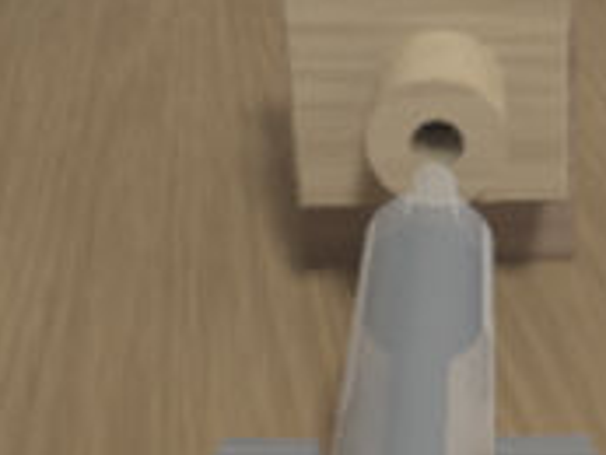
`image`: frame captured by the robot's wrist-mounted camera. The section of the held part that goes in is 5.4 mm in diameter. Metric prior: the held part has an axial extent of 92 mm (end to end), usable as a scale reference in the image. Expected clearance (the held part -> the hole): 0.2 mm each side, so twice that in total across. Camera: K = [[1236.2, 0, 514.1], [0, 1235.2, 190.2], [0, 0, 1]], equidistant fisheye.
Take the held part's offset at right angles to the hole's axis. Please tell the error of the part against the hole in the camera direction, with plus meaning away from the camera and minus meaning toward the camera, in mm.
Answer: -2 mm
